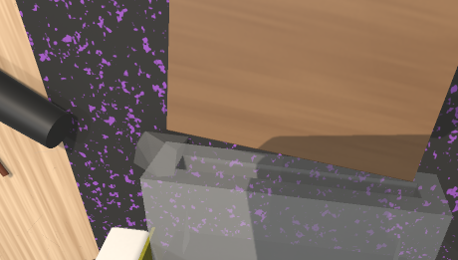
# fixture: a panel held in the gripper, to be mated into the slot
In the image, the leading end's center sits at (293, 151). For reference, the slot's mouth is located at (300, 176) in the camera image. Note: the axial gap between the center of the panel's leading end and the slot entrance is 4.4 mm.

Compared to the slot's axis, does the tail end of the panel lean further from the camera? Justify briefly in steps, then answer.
If it were straight, the panel would be seen about 63° from end-on
It's seen about 68° from end-on
Its tail end leans 68 - 63 = 5° further from the camera, so its leading end points nearer to the camera
Answer: yes
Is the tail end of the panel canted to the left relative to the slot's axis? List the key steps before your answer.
Leading end at (293, 151)
20 mm back along its center line: (314, 45)
If it were straight, that would be at (303, 46)
The difference has a component of 10.5 px to the right
At about 5.78 px/mm, that's 10.5 / 5.78 = 1.8 mm
Its tail end leans asin(1.8 / 20) = 5° that way, so its leading end points to the left
Answer: no
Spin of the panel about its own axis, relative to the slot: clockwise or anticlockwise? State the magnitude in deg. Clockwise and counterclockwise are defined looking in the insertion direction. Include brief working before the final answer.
Across its leading end, its midline runs from (171, 125) to (410, 176)
Matched to the slot, that would run from (170, 126) to (410, 176)
So it's rolled about 1° clockwise
Answer: 1 degree clockwise
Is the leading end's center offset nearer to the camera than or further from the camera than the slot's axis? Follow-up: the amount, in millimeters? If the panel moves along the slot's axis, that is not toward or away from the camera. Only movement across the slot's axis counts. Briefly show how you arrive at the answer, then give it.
Leading end at (293, 151), slot at (300, 176)
Gap along the axis ≈ 4.4 mm
Pushed straight in, it lands at (291, 171)
Its miss has a component of 3.9 px further from the camera
Scale that way ≈ 2.43 px/mm
Offset = 3.9 / 2.43 = 1.6 mm
Answer: 1.6 mm further
